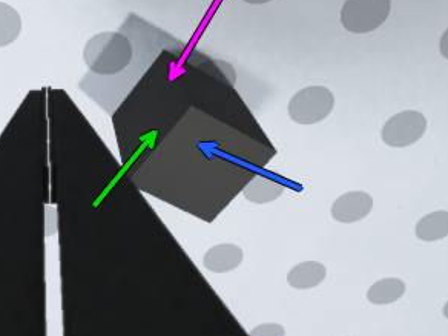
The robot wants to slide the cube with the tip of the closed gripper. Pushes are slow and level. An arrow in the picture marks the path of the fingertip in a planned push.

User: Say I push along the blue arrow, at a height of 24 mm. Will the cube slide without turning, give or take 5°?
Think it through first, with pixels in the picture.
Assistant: The push goes from (299, 188) to (201, 145).
In the picture, it goes mostly left.
The center of mass is at (185, 132). Projected to the push's height, it's at (189, 141).
The push's line passes through the center of mass.
Pushing left, through the center of mass, slides it with almost no turn.
Answer: Yes.
